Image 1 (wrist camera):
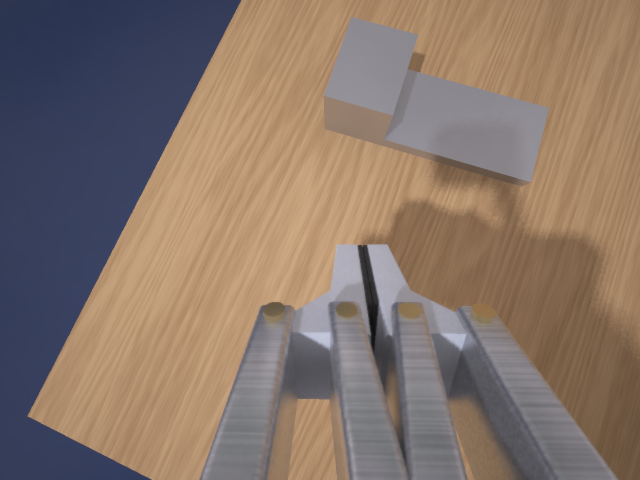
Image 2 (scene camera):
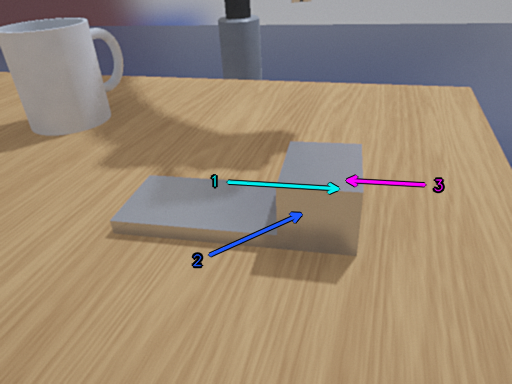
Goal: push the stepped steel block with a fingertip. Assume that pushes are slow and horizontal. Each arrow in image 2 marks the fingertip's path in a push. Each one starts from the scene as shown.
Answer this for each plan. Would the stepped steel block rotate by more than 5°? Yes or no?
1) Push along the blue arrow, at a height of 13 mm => Yes
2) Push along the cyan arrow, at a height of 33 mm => Yes
